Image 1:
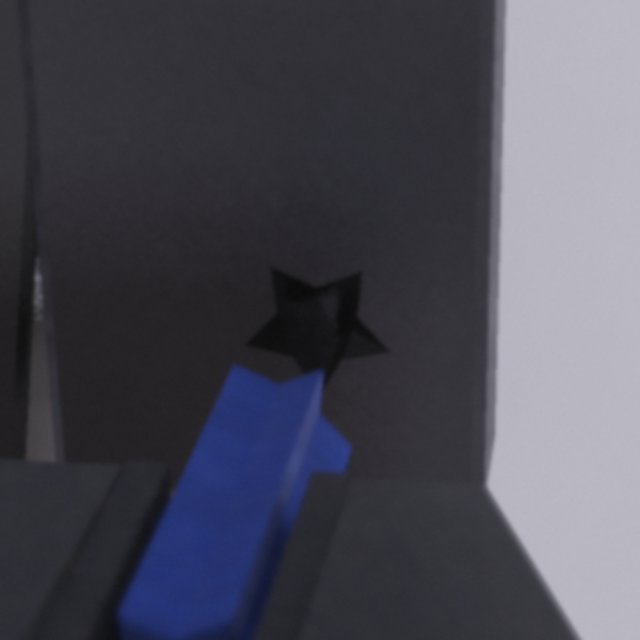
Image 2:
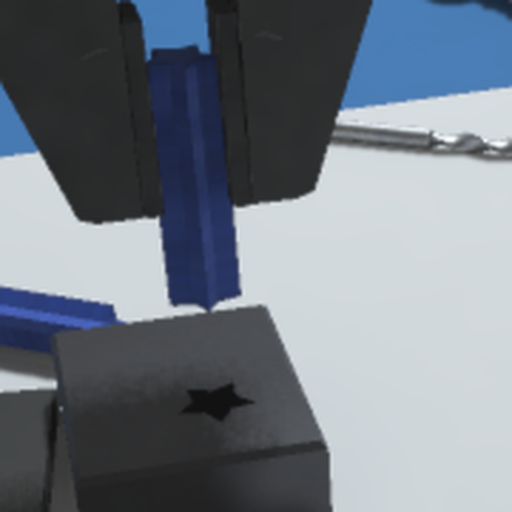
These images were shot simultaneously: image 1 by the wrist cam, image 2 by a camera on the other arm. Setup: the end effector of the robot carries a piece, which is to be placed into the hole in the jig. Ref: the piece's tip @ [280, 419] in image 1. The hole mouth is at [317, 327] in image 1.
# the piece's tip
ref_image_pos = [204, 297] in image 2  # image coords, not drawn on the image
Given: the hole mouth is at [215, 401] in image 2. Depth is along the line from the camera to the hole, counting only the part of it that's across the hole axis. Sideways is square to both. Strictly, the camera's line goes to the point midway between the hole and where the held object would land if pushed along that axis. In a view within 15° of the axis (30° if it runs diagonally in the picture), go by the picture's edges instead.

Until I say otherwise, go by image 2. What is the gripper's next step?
It's lined up and straight, so guide it straight in.
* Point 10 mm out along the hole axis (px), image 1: [292, 392]
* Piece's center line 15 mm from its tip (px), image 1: [231, 545]
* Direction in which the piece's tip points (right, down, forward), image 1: [0.02, -0.44, 0.90]
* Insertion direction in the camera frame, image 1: [0.02, -0.44, 0.90]
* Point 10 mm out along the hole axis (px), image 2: [207, 327]
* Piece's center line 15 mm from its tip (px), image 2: [191, 174]
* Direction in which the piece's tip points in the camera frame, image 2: [0.02, 0.83, 0.55]
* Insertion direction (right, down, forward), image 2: [0.02, 0.83, 0.55]
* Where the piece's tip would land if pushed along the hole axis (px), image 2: [214, 401]
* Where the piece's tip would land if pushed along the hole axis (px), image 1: [316, 326]
